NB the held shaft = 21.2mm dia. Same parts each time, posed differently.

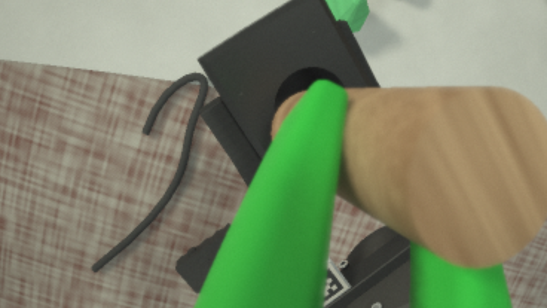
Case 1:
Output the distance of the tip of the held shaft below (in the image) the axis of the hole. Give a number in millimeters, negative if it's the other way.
5.2

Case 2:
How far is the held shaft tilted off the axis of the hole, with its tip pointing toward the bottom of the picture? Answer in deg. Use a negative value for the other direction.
5.1

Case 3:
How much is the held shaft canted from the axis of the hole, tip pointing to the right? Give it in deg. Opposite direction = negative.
-1.7

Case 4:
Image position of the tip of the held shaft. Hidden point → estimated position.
(311, 131)

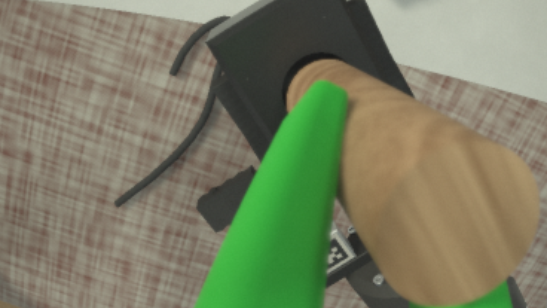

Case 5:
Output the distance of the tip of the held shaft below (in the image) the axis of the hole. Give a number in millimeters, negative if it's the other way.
0.0

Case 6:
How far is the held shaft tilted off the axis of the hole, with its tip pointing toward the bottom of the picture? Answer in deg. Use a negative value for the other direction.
3.4

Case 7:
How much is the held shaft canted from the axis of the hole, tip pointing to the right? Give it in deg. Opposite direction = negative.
-1.2

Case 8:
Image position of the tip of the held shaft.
(327, 100)

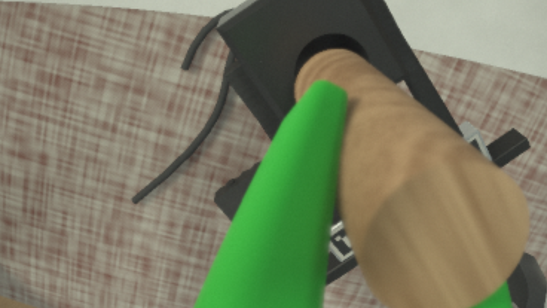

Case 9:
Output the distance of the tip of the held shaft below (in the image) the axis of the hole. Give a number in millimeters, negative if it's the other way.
2.4

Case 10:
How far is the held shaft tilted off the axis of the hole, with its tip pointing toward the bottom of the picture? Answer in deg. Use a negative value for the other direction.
0.5

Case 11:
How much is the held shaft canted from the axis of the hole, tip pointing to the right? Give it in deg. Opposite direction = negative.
0.9

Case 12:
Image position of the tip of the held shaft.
(335, 89)
